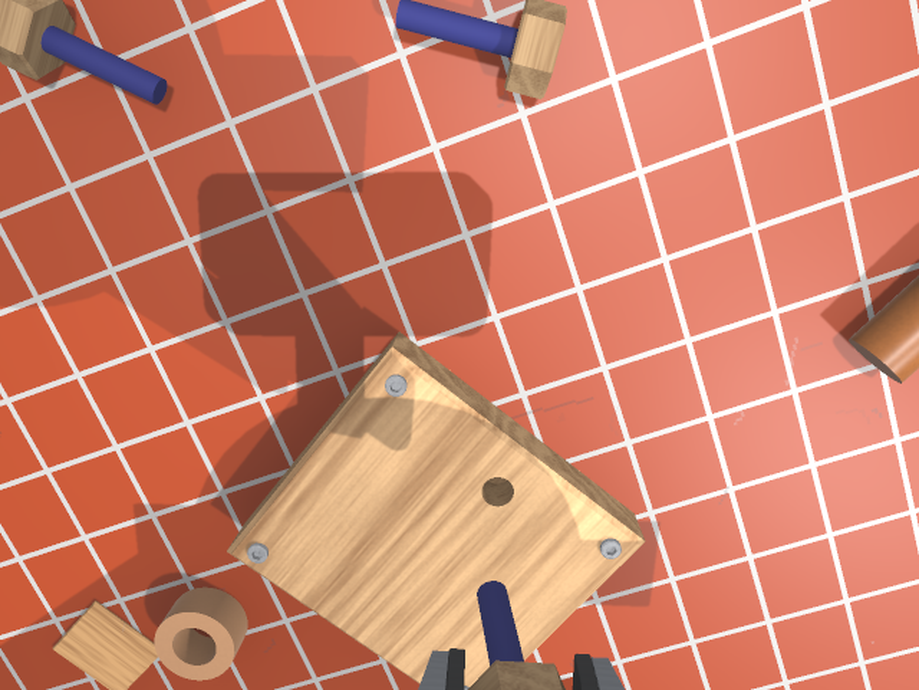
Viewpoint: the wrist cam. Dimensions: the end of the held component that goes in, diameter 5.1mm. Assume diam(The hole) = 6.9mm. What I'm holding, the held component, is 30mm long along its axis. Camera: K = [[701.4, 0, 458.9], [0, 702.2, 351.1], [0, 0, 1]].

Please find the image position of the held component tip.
(491, 593)
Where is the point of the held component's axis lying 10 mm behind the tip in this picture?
(501, 636)
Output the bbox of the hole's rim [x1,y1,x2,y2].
[481, 477, 513, 506]
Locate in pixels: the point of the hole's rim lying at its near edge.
(497, 477)
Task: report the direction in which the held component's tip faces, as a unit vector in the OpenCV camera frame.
[-0.10, -0.35, 0.93]
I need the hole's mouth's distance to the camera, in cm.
15.2 cm
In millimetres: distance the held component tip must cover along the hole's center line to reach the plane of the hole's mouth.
32.2 mm
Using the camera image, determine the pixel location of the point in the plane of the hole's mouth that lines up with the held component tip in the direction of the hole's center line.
(491, 500)
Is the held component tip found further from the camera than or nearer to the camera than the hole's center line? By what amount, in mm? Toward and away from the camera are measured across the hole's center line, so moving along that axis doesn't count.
2.1 mm further
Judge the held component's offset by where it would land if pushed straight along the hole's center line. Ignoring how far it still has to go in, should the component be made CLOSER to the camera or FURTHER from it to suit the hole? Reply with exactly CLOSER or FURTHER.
CLOSER
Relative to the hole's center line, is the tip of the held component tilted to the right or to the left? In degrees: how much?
8 degrees left
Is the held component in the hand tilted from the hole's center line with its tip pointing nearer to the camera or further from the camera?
Nearer
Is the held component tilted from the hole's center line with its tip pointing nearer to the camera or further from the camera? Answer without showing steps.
Nearer
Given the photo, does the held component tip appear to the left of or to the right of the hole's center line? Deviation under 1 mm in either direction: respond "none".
Left
